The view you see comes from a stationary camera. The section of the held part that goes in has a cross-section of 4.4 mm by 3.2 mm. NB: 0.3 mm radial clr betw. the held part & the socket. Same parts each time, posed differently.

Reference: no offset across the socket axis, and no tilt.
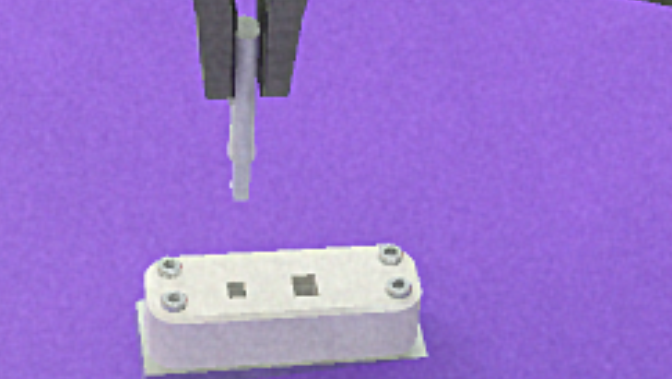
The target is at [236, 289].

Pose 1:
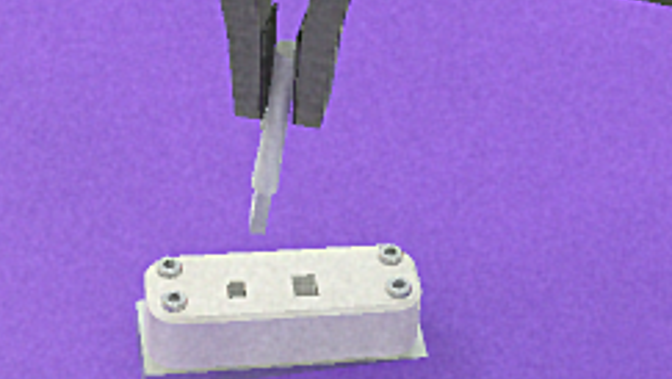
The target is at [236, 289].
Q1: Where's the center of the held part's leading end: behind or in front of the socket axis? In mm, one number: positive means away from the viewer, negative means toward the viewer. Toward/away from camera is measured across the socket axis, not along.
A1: -5.6

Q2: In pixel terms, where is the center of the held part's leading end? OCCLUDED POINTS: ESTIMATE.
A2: [256, 228]
